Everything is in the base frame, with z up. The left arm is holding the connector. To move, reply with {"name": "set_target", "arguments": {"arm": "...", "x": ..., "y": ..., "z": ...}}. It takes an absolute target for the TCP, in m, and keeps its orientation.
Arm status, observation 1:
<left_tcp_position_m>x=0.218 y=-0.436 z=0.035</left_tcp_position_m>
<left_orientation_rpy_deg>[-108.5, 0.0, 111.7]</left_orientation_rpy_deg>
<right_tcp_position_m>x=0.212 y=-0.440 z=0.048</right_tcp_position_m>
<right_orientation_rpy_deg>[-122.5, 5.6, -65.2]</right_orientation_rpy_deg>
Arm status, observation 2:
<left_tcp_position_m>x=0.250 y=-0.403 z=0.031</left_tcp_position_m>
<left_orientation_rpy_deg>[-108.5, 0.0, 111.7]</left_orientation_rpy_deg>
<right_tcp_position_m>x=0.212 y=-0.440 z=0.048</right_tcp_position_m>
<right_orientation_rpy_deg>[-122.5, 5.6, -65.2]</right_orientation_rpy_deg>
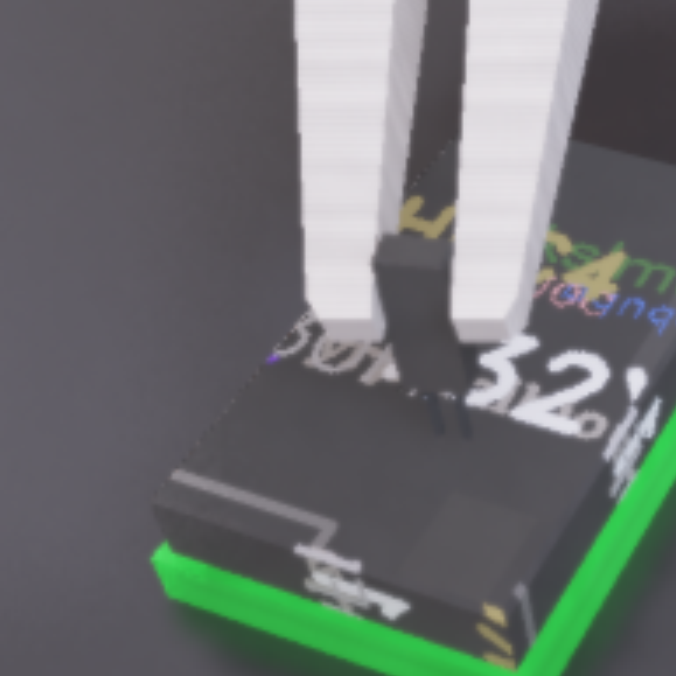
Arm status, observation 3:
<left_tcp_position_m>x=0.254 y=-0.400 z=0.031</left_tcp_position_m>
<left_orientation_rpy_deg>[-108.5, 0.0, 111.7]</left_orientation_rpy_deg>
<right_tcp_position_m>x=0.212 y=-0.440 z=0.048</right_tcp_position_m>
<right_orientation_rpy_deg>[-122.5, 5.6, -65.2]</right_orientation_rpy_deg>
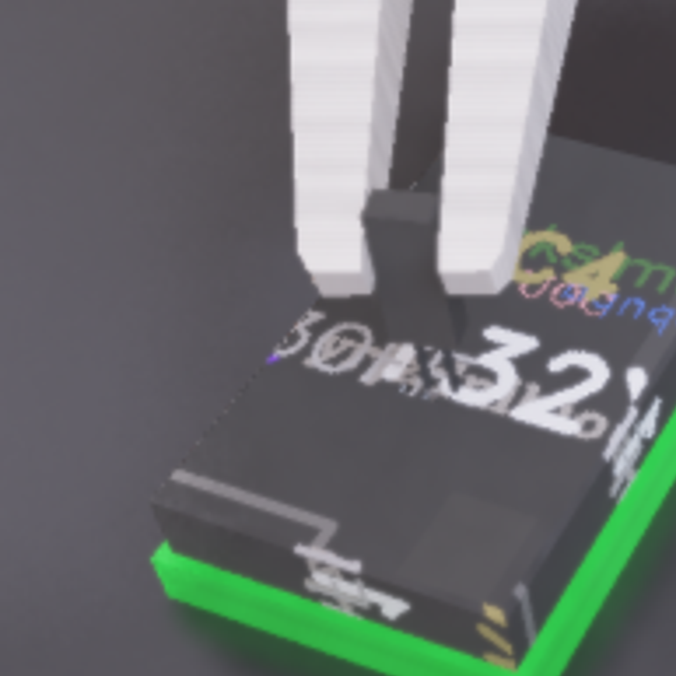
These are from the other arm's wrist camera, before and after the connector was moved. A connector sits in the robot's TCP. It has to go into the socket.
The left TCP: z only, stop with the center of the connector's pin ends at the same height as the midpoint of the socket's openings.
{"name": "set_target", "arguments": {"arm": "left", "x": 0.254, "y": -0.400, "z": 0.030}}
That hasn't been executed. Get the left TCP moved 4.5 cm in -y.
{"name": "set_target", "arguments": {"arm": "left", "x": 0.254, "y": -0.445, "z": 0.031}}
